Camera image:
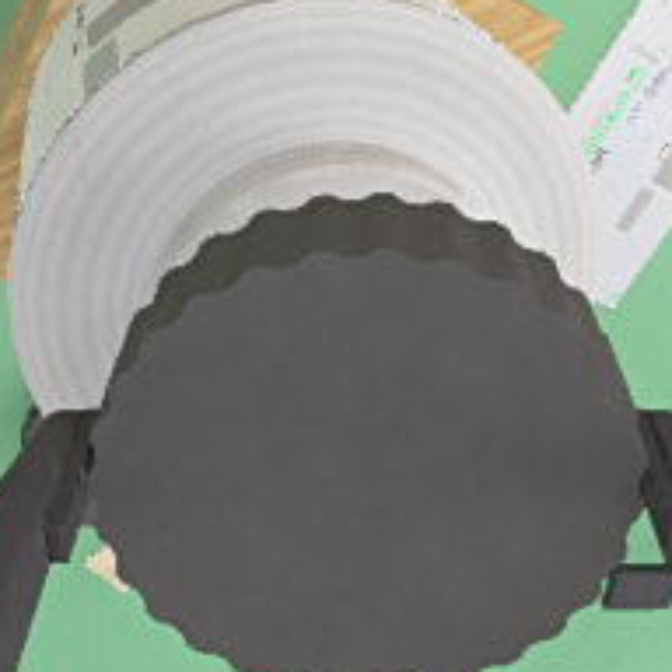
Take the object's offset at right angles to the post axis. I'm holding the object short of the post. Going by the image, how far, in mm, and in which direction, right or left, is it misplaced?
1 mm, left
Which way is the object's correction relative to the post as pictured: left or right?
Right
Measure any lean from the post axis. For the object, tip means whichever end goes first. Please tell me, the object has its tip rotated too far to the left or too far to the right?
Too far to the right.
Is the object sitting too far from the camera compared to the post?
No
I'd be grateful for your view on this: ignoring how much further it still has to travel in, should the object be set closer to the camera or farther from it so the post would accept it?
farther
